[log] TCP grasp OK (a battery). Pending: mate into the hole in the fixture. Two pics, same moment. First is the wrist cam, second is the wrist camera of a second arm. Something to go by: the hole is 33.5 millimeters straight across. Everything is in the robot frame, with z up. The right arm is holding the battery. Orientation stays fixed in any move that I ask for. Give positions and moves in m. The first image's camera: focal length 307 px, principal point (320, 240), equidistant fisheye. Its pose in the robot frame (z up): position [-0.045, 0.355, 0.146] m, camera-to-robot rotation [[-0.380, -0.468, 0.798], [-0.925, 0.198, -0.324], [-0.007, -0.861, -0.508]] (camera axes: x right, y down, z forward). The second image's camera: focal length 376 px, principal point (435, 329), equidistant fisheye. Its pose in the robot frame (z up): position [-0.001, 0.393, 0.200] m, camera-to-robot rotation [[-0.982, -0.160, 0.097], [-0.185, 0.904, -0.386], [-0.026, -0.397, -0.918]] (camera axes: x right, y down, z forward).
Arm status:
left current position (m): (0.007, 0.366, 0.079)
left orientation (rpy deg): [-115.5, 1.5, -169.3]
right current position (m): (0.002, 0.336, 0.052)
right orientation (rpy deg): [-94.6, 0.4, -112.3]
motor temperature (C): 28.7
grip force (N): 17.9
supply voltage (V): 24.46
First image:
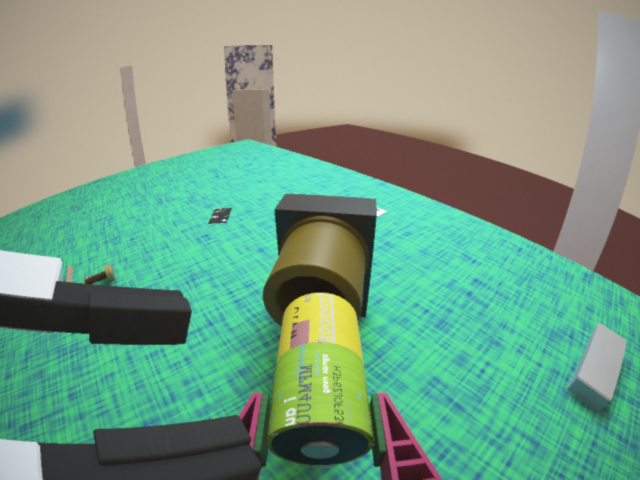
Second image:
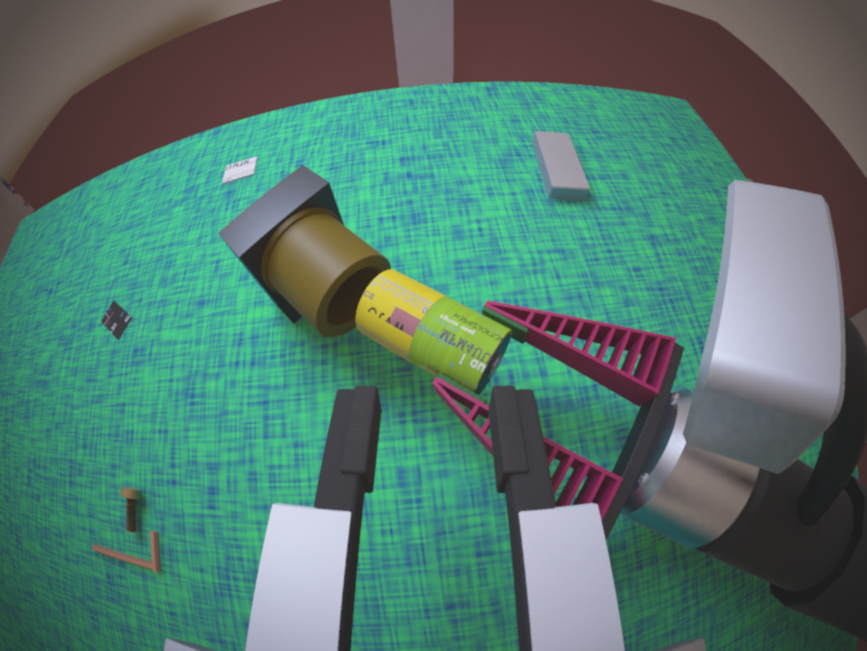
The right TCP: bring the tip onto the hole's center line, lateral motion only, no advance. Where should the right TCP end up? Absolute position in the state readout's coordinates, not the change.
(0.005, 0.341, 0.052)
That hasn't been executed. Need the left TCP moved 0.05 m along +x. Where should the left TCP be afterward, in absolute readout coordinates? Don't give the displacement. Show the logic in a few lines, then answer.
Now at (0.007, 0.366, 0.079)
Move by (0.050, 0.000, 0.000)
x: 0.007 + 0.050 = 0.057
y: 0.366 + 0.000 = 0.366
z: 0.079 + 0.000 = 0.079
=> (0.057, 0.366, 0.079)
